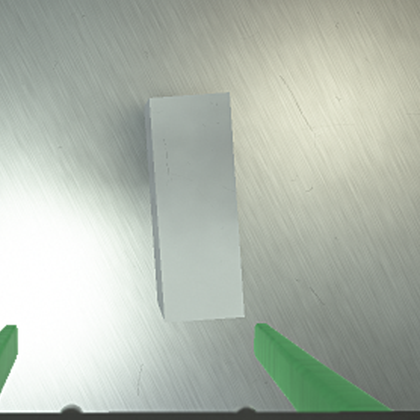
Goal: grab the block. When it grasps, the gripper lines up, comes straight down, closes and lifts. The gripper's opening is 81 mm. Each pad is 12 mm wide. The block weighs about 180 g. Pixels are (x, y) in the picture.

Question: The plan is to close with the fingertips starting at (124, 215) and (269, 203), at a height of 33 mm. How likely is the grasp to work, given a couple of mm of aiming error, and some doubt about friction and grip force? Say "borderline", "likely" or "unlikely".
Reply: borderline
